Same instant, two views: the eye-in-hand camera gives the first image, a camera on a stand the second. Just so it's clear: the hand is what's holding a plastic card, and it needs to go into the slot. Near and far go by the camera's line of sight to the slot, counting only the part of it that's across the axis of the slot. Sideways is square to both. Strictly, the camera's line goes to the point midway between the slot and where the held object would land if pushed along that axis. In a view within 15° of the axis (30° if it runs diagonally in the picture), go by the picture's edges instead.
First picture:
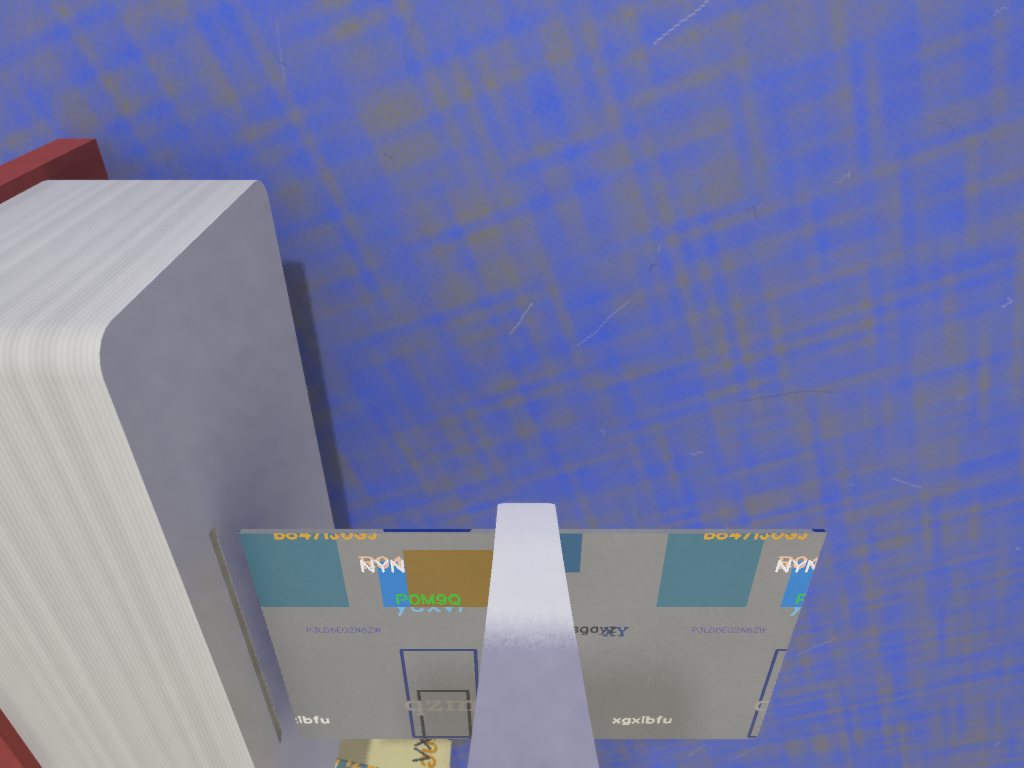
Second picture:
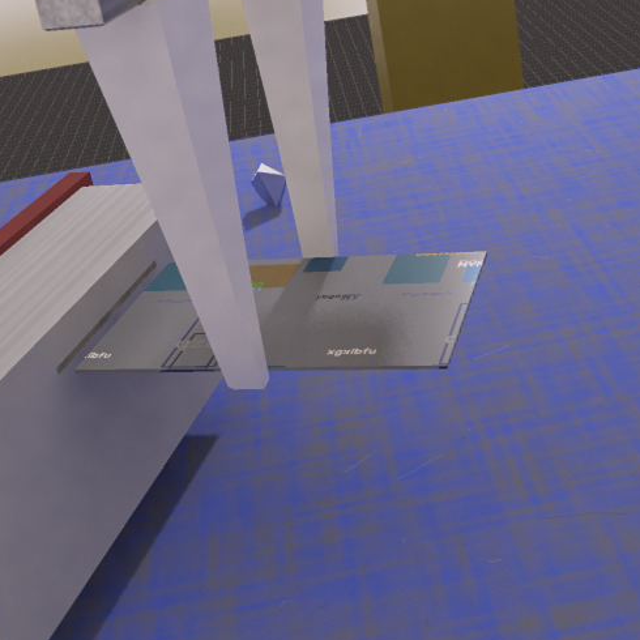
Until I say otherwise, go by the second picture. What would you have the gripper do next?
It's lined up and straight, so push it straight in.
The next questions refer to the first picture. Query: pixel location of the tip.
(274, 646)
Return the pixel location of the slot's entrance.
(250, 648)
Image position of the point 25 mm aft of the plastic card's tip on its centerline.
(423, 646)
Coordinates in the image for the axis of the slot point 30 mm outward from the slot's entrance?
(430, 648)
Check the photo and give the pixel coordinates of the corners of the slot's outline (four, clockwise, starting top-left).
(214, 526), (282, 732), (279, 742), (209, 536)
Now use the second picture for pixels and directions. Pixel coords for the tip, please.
(125, 313)
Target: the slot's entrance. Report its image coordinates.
(110, 313)
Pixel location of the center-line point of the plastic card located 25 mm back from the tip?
(219, 311)
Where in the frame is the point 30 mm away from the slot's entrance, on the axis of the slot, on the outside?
(224, 310)
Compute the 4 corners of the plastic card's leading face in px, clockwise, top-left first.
(165, 265), (166, 268), (77, 370), (76, 366)
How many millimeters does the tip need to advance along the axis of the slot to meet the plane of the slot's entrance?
3.8 mm
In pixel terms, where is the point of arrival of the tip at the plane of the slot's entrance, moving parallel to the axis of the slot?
(111, 313)
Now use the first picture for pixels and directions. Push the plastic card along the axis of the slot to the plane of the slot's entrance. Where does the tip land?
(251, 646)
